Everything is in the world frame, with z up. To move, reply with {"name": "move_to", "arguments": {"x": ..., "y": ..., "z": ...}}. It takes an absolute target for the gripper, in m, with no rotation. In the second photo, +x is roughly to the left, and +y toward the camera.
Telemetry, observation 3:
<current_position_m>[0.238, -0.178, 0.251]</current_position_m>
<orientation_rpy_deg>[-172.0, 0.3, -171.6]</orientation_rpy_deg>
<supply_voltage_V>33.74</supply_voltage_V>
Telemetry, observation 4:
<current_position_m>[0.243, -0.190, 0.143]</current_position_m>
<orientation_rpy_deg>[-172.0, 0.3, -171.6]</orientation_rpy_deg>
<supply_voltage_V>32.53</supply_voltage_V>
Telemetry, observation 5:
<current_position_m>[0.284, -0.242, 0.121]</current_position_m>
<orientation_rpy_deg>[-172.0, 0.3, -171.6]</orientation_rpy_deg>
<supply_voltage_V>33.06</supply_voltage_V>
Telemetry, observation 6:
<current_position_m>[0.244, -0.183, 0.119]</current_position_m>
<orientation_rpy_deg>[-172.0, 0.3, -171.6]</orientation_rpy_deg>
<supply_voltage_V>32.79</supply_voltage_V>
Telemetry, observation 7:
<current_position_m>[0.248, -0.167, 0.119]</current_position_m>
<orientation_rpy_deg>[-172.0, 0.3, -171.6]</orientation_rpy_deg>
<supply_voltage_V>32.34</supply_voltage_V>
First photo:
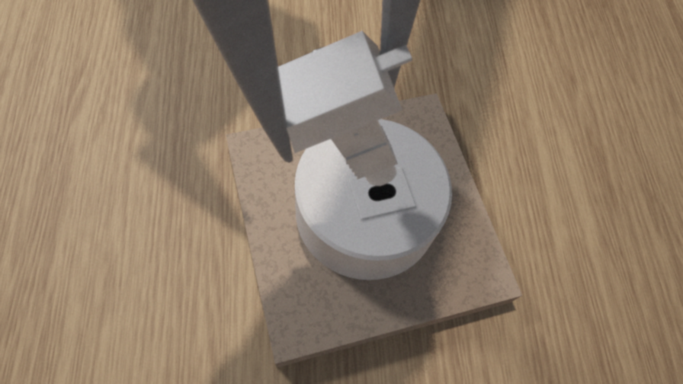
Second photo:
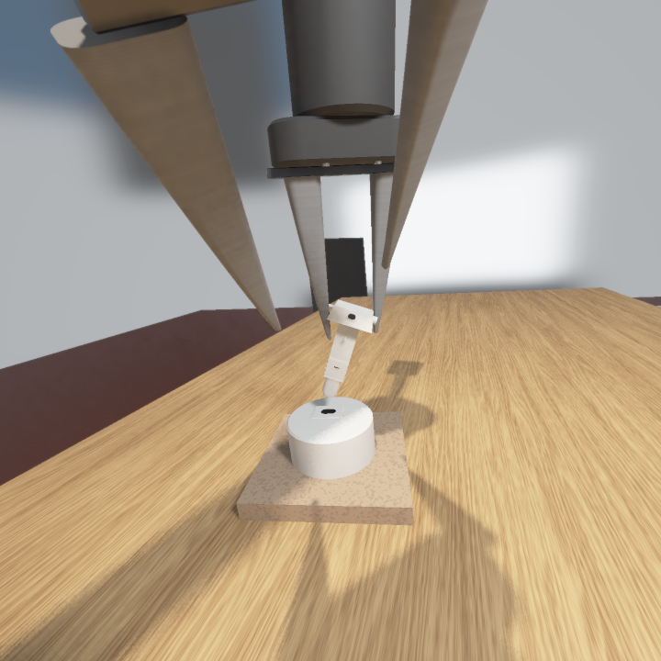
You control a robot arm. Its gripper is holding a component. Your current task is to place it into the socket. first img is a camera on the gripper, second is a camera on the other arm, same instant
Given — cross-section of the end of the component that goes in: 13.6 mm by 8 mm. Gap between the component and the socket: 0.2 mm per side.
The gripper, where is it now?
[0.248, -0.167, 0.119]
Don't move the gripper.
{"name": "move_to", "arguments": {"x": 0.248, "y": -0.167, "z": 0.119}}
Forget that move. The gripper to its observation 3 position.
{"name": "move_to", "arguments": {"x": 0.238, "y": -0.178, "z": 0.251}}
